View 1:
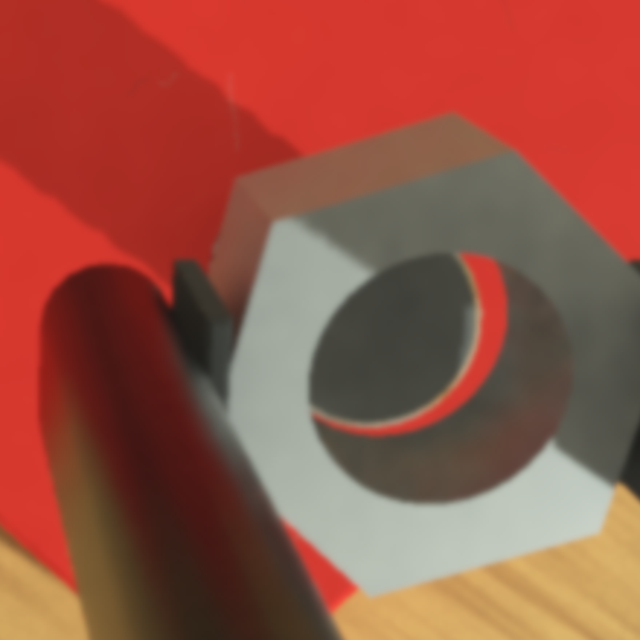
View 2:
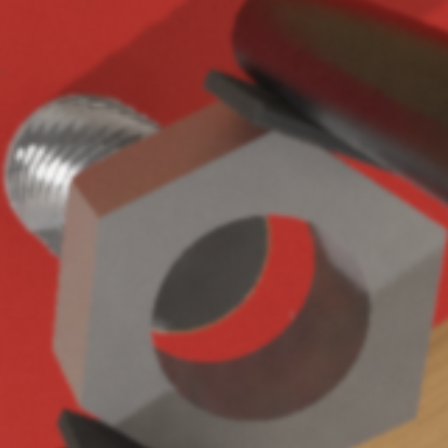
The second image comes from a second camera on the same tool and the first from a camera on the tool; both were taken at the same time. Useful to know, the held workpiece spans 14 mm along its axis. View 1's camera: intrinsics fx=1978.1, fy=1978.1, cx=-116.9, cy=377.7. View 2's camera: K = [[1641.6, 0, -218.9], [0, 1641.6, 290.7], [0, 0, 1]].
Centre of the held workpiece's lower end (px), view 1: (386, 321)
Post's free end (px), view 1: (372, 322)
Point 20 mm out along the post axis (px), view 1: (438, 371)
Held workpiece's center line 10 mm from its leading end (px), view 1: (424, 364)
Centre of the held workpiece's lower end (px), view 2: (214, 268)
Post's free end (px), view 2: (186, 250)
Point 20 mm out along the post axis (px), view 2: (285, 324)
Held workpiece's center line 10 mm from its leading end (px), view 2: (247, 305)
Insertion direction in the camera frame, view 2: [-0.13, -0.30, 0.95]
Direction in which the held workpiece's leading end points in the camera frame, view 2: [0.00, -0.30, 0.95]
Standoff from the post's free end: 4.6 mm
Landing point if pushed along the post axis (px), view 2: (194, 252)
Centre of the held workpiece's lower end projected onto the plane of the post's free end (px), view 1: (373, 311)
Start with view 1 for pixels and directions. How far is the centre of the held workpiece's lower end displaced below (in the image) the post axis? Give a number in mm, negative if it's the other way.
-0.8
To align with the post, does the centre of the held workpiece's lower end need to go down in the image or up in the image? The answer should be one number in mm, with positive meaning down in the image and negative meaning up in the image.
+0.8
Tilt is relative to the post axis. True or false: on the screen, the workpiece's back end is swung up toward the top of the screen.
False
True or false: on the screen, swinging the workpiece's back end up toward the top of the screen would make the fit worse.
False
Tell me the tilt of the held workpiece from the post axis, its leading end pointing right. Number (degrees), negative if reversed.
-2
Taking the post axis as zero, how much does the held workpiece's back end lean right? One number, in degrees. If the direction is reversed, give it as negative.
+2
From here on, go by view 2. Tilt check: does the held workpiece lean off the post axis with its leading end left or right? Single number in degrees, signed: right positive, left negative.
+8
